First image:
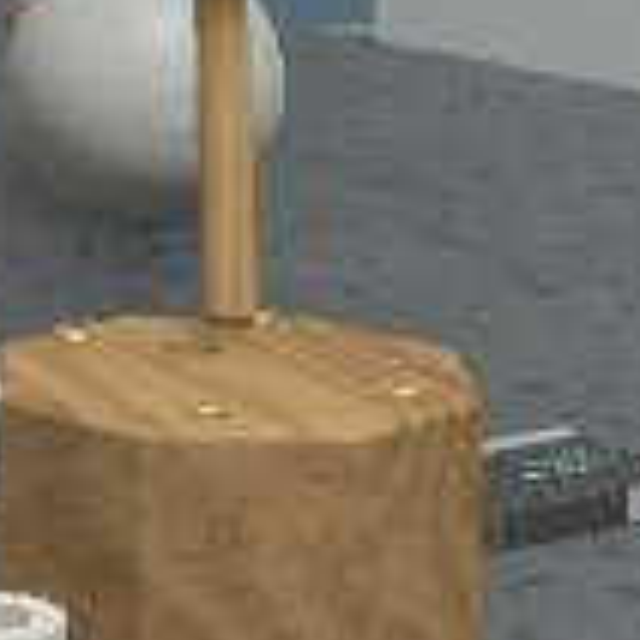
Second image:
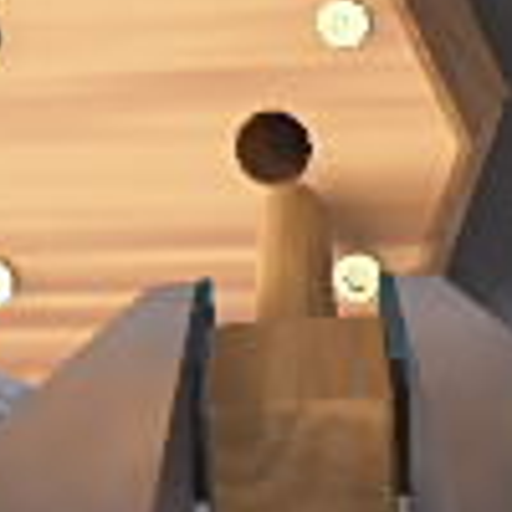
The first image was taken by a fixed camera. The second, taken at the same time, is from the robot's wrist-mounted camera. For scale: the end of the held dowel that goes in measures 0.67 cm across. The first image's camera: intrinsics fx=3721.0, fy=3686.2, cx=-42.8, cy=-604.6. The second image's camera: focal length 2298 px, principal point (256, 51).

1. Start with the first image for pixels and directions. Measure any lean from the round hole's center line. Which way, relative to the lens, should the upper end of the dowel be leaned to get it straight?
Toward the lens
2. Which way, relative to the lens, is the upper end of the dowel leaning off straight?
Away from the lens
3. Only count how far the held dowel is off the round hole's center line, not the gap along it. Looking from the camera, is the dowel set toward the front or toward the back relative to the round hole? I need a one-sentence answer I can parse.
It is set toward the back.
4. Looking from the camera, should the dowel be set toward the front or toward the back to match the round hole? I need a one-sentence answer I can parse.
It should be set toward the front.
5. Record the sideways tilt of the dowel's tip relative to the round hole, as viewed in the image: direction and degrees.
Right, 2°
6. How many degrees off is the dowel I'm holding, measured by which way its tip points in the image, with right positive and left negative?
2°
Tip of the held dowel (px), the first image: (230, 322)
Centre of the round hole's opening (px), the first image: (191, 348)
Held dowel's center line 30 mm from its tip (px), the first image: (223, 72)
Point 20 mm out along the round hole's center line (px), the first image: (192, 181)
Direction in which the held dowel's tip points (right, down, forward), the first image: [0.01, 0.97, -0.22]
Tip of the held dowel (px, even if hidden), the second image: (293, 214)
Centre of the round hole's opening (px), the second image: (273, 148)
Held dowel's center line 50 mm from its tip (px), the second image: (298, 380)
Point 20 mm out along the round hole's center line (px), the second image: (226, 187)
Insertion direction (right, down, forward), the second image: [0.21, -0.13, 0.97]
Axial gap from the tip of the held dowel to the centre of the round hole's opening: 2.2 mm
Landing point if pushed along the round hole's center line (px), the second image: (297, 210)
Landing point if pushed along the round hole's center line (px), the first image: (230, 340)
